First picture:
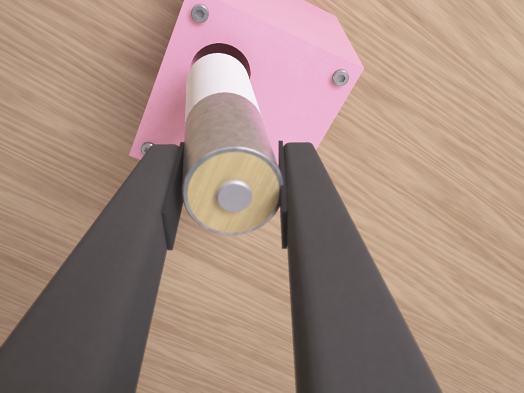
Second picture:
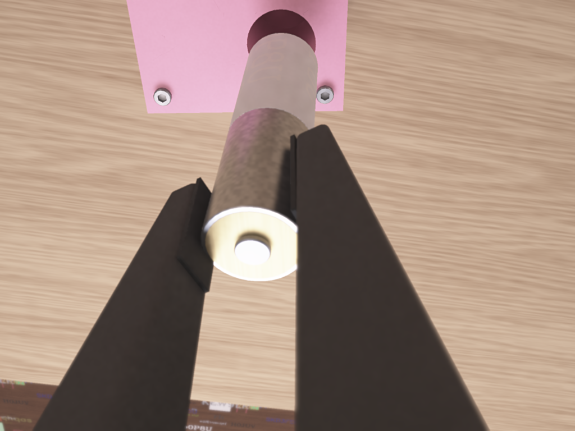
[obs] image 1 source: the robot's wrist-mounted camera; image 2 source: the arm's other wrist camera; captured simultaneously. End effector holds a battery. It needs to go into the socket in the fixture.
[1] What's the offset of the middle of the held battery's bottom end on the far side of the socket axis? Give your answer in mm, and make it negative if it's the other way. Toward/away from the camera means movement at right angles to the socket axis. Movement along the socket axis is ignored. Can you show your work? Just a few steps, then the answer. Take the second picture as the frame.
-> The second picture: tip at [282, 66], socket at [281, 44]
The first picture: tip at [218, 84], socket at [220, 73]
Let g be the gap along the axis, d the offset away from the second picture's camera, and s the offset to the right in the second picture
s ≈ 0.7 mm
In the second picture it looks 5.3 mm out along the axis: 0.33 g + 0.95 d - 0.01 s = 5.3
In the first picture it looks 3.3 mm out along the axis: 0.35 g - 0.88 d - 0.31 s = 3.3
Solving: g = 12.9 mm, d = 1.1 mm
Answer: 1.1
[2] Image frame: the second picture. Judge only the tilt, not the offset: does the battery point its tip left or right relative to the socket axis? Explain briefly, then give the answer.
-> Tip at [282, 66]
50 mm back along its center line: [262, 190]
If it were straight, that would be at [277, 167]
The difference has a component of 13.6 px left
At about 5.32 px/mm, that's 13.6 / 5.32 = 2.6 mm
Its rear end leans asin(2.6 / 50) = 3° that way, so its tip points right
Answer: right
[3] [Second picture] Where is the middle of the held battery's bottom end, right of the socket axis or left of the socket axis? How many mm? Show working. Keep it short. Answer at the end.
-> Tip at [282, 66], socket at [281, 44]
Gap along the axis ≈ 12.8 mm
Pushed straight in, it lands at [283, 49]
Its miss has a component of 2.4 px right
Scale that way ≈ 3.61 px/mm
Offset = 2.4 / 3.61 = 0.7 mm
Answer: right, 0.7 mm
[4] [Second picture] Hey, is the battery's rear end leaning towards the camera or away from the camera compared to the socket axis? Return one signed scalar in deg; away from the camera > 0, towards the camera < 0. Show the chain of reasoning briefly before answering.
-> Tip at [282, 66]
50 mm back along its center line: [262, 190]
If it were straight, that would be at [277, 167]
The difference has a component of 25.4 px away from the camera
At about 4.48 px/mm, that's 25.4 / 4.48 = 5.7 mm
Its rear end leans asin(5.7 / 50) = 7° that way, so its tip points towards the camera
Answer: 7
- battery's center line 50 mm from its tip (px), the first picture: [228, 158]
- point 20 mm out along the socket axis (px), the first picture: [216, 98]
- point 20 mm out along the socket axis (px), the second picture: [279, 72]
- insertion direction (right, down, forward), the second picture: [0.01, -0.59, 0.80]
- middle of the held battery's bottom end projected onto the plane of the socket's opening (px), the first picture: [220, 69]
